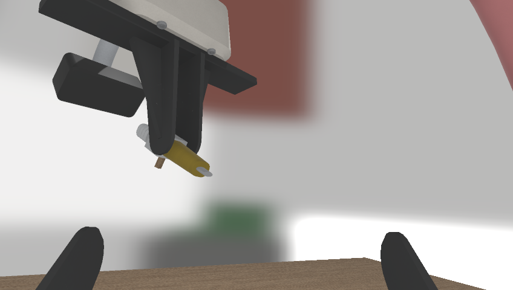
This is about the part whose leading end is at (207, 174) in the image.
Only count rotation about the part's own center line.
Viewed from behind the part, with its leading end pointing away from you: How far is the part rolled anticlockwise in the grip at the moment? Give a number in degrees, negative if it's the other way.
4.9
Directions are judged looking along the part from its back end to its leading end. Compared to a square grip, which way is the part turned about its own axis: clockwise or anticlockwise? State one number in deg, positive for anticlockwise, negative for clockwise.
4.9
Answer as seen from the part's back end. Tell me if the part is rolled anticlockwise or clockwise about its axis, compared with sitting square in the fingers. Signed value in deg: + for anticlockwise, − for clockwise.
4.9
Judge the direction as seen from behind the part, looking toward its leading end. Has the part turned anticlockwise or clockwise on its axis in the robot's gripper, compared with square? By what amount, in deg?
4.9 degrees anticlockwise
